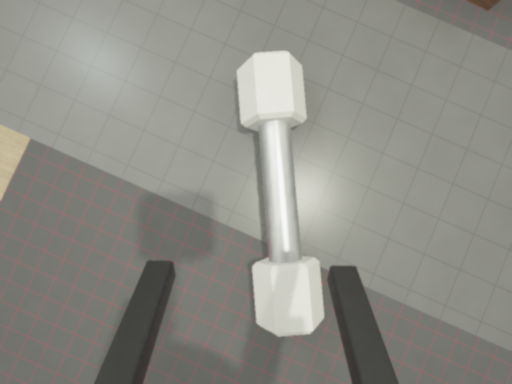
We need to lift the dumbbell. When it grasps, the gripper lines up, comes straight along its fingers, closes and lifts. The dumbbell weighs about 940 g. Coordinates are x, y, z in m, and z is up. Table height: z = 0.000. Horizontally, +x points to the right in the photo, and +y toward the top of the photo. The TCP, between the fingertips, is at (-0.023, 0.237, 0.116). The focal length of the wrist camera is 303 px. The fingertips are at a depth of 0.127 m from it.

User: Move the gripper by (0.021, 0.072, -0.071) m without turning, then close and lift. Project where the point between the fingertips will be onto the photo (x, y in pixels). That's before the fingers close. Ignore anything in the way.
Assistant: (283, 138)

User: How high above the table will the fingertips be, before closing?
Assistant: 0.046 m

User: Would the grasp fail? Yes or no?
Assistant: Yes

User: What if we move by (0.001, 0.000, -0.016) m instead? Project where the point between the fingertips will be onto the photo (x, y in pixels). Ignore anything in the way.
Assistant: (253, 263)

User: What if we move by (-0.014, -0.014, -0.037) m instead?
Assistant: (226, 281)

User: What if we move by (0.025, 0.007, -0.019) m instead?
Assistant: (304, 247)

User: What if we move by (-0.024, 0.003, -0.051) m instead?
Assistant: (211, 247)

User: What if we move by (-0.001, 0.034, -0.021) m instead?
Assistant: (250, 192)

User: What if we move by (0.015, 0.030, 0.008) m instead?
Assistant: (289, 198)

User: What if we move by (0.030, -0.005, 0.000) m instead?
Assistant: (324, 281)
